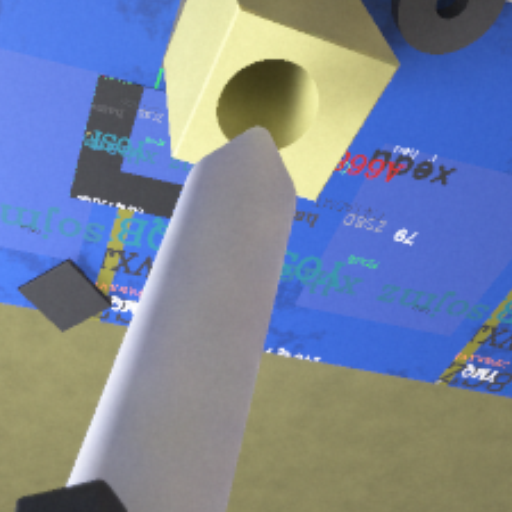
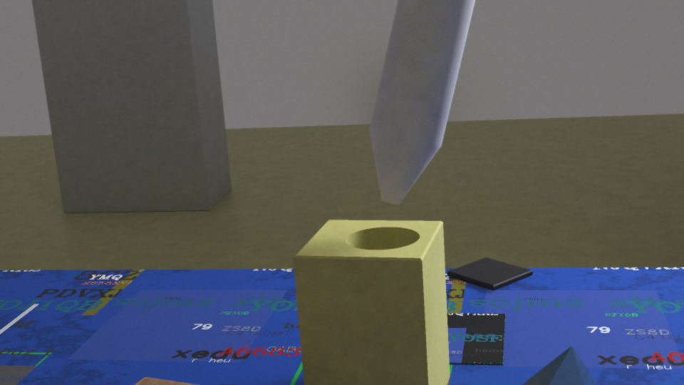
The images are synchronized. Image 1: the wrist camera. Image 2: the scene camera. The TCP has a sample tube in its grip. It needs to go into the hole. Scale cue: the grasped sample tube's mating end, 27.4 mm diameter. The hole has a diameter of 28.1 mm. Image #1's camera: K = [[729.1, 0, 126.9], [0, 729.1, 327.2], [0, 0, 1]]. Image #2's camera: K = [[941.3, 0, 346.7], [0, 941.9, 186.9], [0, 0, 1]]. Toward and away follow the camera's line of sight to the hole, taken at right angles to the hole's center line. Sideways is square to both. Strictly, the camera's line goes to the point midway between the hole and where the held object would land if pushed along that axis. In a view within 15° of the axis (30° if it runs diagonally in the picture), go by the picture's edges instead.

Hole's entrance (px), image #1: (267, 108)
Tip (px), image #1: (258, 137)
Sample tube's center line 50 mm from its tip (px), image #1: (218, 266)
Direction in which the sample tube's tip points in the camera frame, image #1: [0.29, -0.74, 0.61]
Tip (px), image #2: (390, 202)
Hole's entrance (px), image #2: (382, 238)
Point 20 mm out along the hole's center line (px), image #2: (379, 186)
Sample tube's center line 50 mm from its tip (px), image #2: (420, 70)
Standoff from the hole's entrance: 13.3 mm
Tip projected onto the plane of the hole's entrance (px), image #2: (392, 235)
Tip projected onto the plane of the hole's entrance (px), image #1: (252, 113)

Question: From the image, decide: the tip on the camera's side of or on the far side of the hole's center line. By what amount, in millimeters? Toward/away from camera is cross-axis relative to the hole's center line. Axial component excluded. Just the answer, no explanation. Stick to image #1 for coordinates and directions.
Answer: Far side, 0.1 mm

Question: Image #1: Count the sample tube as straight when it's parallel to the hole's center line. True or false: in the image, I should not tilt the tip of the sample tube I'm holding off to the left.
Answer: False

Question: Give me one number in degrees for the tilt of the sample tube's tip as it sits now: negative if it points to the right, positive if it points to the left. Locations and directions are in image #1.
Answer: -18°

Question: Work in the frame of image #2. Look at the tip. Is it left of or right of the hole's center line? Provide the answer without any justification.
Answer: Right

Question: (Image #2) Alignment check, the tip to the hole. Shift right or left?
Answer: Left

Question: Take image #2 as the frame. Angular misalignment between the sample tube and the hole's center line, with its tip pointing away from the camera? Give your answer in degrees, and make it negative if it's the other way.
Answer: -8
